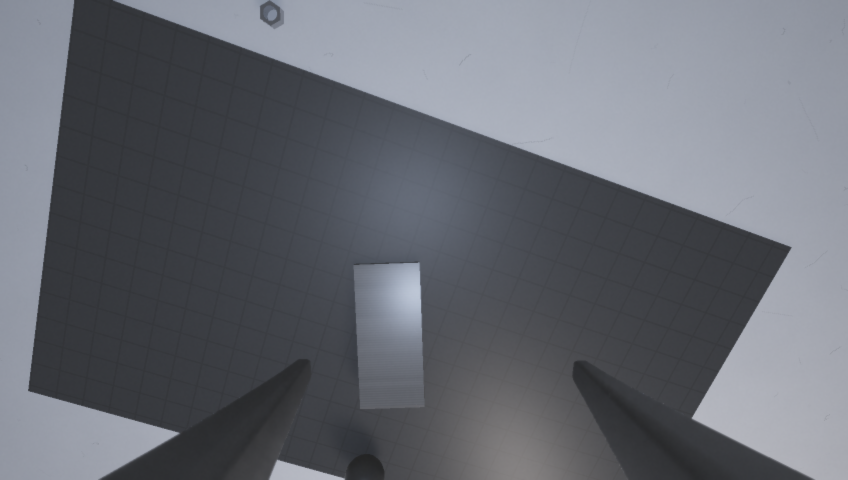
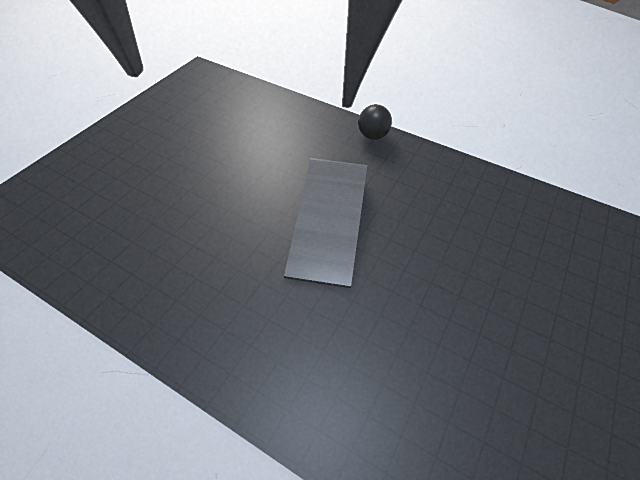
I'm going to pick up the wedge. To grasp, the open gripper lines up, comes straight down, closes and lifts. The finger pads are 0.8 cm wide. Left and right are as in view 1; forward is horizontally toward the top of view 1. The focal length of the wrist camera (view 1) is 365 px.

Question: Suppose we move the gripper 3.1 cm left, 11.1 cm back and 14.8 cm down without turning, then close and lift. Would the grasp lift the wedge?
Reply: Yes.

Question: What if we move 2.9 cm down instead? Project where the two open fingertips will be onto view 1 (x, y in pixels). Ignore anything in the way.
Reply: (332, 327) and (544, 328)

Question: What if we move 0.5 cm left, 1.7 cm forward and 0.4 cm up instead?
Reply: (284, 325) and (566, 327)

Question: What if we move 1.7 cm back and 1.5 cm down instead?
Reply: (326, 385) and (552, 386)
